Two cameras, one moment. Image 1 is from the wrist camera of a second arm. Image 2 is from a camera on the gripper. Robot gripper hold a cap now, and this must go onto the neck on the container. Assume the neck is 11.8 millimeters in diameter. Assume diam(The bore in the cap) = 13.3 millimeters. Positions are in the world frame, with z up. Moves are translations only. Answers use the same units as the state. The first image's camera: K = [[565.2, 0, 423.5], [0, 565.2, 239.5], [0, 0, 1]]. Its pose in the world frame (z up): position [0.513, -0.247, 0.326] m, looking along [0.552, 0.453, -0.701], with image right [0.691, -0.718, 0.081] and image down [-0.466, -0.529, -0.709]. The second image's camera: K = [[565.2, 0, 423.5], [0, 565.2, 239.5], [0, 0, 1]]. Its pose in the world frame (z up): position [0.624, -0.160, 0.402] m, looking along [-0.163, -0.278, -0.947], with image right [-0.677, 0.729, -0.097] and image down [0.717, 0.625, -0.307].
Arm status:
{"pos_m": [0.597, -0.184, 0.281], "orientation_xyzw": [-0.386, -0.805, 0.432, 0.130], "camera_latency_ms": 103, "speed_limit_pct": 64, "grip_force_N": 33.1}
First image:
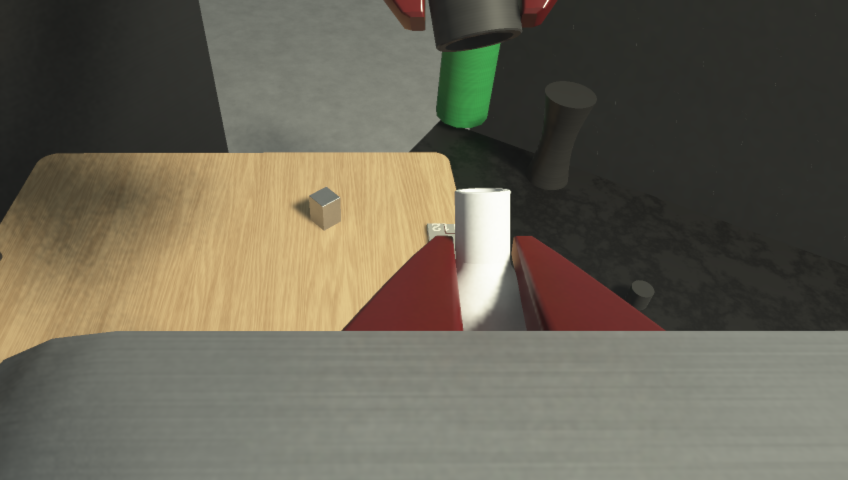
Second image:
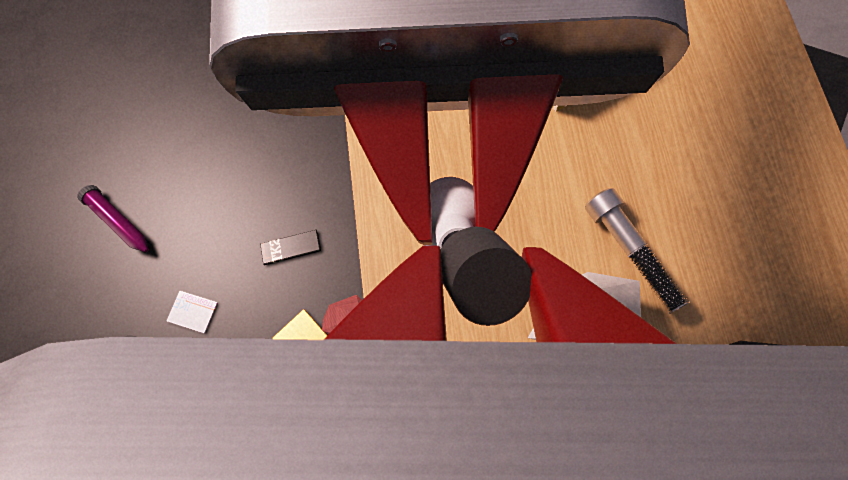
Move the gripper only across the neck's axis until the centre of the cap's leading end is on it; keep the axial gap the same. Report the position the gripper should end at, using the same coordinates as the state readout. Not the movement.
[0.601, -0.182, 0.278]
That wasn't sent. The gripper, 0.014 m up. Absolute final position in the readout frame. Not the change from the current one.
[0.597, -0.184, 0.295]
